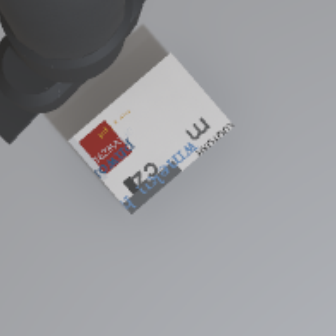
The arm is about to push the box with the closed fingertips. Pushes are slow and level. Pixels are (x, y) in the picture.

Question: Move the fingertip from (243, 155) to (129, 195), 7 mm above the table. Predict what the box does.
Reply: It slides, and turns clockwise by about 15° (seen from above).
